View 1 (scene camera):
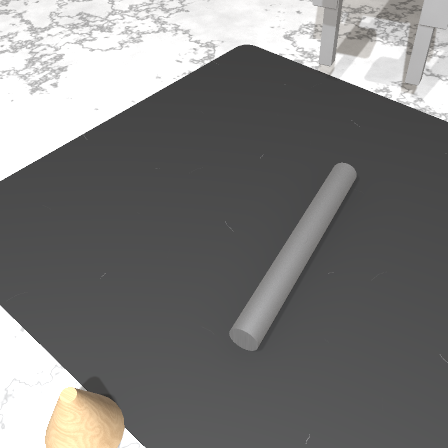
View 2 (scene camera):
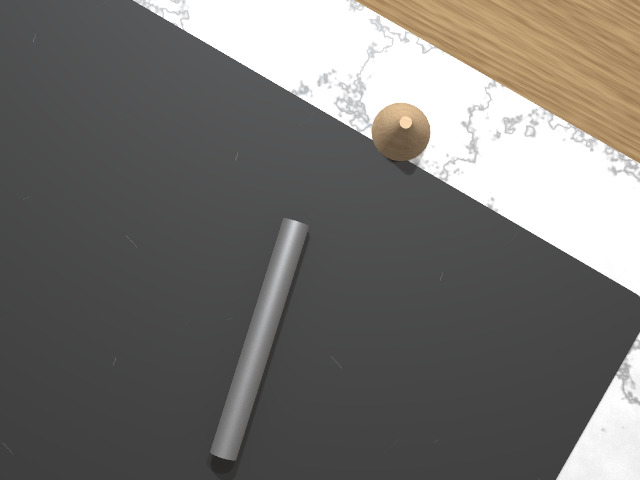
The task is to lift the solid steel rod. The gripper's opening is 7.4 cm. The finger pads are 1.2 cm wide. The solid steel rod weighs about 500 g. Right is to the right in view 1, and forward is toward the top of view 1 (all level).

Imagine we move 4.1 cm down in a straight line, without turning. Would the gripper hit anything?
Yes.
